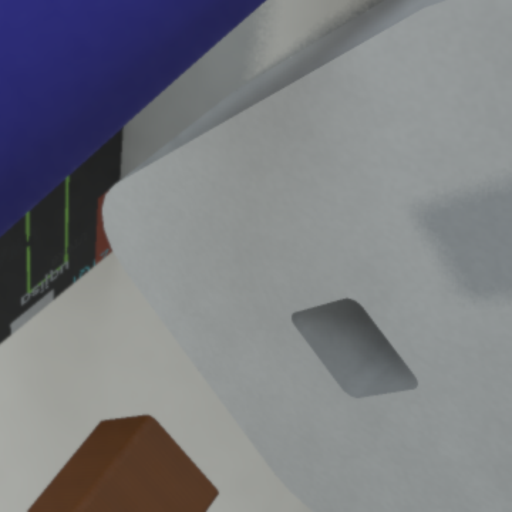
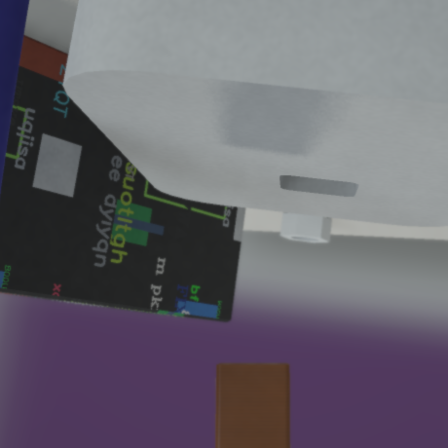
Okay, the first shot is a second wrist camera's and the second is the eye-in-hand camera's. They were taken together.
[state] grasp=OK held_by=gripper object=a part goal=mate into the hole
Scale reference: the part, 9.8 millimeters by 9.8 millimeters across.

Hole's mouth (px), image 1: (351, 349)
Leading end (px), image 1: (157, 456)
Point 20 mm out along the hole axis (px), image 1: (233, 472)
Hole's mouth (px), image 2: (318, 186)
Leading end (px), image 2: (253, 363)
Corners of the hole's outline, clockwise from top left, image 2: (279, 174), (359, 183), (354, 197), (280, 189)
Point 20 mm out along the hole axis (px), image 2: (302, 327)
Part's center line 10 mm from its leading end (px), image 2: (253, 440)
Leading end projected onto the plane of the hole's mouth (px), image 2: (276, 181)
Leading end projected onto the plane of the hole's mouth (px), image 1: (316, 300)

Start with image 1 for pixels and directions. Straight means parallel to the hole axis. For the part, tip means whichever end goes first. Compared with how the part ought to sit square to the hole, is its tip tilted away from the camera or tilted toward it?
Toward it

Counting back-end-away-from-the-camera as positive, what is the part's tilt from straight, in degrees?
2 degrees

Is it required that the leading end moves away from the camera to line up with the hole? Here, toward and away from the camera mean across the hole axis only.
Yes

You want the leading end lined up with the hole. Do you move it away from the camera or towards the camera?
Away

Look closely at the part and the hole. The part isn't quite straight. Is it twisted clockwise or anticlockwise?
clockwise

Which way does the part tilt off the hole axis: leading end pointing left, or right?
Left

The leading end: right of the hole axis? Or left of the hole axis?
Left

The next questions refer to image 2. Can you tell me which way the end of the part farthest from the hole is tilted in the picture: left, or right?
Right
